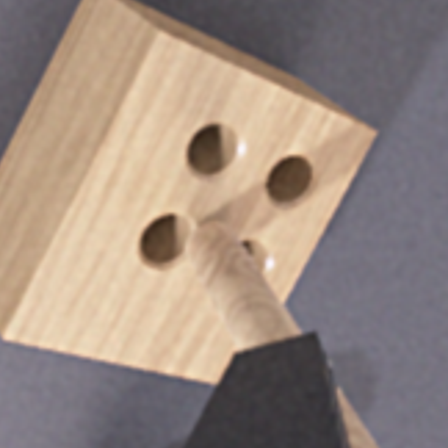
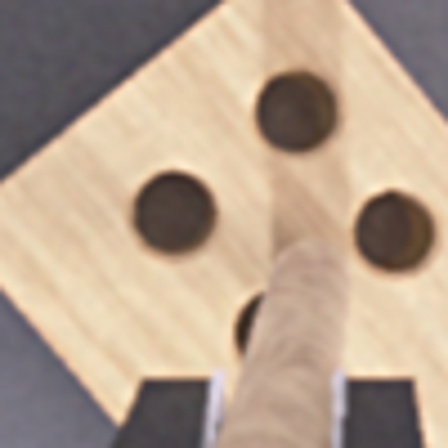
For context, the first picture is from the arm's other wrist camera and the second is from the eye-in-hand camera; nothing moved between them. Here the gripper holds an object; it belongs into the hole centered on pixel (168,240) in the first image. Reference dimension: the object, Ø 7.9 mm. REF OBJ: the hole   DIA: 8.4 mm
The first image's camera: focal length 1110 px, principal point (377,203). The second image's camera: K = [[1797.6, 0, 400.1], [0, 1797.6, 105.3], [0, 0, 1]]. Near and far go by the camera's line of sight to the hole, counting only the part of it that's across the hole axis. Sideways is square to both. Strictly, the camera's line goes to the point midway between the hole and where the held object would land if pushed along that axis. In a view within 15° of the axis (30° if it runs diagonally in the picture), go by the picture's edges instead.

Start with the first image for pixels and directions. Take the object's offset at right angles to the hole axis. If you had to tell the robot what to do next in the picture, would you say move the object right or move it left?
I'd say move it left.

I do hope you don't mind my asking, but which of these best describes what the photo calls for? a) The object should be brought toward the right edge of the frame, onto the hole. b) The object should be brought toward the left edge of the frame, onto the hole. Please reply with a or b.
b

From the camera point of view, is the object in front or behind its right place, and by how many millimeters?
Behind, 4.6 mm

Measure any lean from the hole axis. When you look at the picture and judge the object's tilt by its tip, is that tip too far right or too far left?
The tip is too far right.

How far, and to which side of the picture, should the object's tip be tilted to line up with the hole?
6° to the left

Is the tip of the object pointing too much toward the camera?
No
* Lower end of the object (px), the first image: (211,244)
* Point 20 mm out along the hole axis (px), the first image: (229,306)
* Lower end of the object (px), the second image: (312,278)
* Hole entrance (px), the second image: (276,332)
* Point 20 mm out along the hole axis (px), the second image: (299,353)
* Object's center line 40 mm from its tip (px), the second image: (286,400)
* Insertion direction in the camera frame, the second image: [-0.17, 0.04, 0.99]
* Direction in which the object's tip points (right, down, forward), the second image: [0.00, -0.13, 0.99]
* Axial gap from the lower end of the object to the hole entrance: 1.9 mm
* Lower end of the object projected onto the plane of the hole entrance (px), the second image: (310,277)
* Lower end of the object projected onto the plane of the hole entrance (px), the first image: (205,239)

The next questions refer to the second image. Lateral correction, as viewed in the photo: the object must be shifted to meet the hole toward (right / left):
Left

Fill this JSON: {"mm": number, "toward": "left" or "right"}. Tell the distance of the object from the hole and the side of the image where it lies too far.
{"mm": 3.2, "toward": "right"}

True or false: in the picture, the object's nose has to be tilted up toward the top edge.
False

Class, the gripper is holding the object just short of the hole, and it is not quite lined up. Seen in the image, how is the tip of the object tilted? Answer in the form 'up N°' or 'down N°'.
up 10°

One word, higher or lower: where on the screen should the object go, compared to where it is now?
lower

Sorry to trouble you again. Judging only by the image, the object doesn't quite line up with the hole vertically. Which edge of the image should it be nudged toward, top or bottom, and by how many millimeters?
Bottom, 5.3 mm
